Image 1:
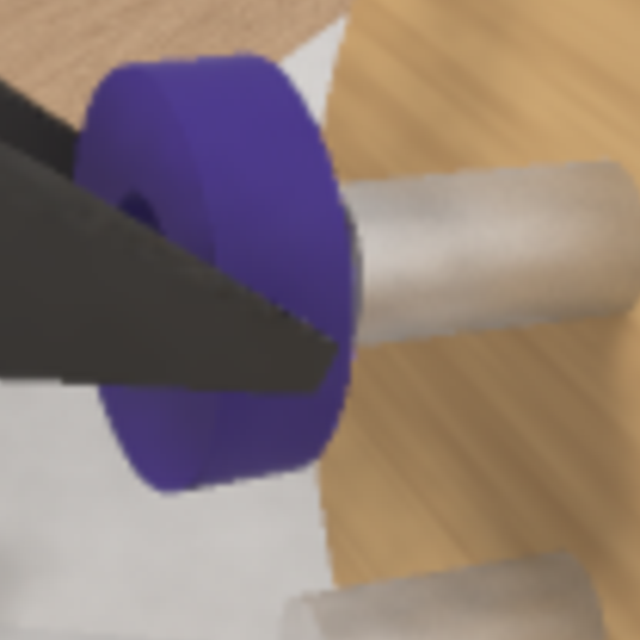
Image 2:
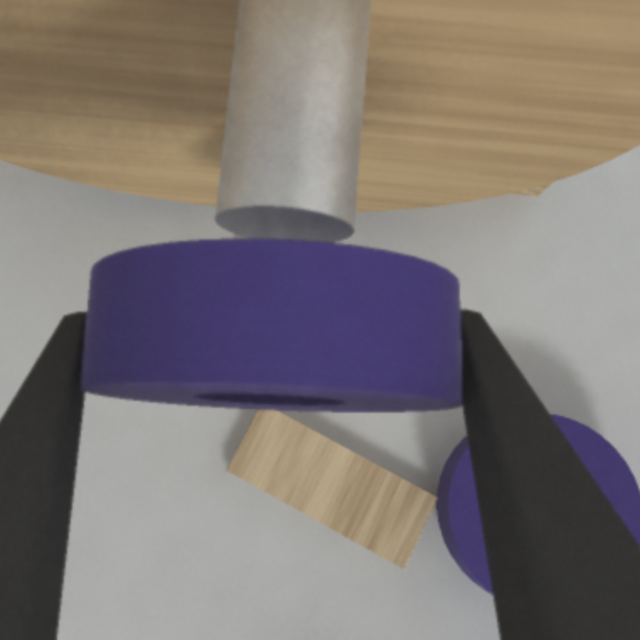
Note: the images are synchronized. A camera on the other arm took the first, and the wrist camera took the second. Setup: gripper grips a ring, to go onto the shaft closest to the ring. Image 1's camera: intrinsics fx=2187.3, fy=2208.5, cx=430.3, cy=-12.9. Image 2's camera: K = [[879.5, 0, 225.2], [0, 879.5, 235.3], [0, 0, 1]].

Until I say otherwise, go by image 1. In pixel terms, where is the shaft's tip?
(332, 265)
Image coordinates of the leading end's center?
(266, 260)
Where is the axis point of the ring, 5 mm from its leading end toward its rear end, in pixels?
(230, 265)
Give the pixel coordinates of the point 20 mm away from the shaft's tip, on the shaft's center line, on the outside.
(188, 280)
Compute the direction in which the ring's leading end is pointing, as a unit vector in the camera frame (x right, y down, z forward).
[0.89, -0.06, 0.46]
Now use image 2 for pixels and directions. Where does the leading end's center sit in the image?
(272, 282)
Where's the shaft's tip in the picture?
(284, 226)
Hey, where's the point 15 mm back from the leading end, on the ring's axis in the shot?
(269, 383)
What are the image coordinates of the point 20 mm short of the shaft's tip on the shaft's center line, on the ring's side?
(271, 356)
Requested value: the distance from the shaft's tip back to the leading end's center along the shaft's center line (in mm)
9.2 mm
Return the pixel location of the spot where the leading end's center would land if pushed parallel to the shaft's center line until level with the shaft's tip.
(278, 223)
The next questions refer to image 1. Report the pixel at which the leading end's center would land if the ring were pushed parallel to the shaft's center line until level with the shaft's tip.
(330, 254)
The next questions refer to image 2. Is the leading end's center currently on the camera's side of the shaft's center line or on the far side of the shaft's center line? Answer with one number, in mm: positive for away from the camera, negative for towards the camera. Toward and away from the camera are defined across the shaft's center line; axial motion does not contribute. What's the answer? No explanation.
-1.3
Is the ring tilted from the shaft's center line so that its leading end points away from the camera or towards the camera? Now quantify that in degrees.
0 degrees
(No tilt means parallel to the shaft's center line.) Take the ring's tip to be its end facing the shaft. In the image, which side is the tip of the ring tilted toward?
Left
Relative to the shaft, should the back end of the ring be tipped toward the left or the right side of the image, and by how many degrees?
Toward the left side, 4 degrees
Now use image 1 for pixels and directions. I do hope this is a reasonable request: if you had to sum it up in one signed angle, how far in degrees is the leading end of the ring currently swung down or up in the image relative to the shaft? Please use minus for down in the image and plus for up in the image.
+2°
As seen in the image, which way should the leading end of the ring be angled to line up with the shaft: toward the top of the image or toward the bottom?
bottom
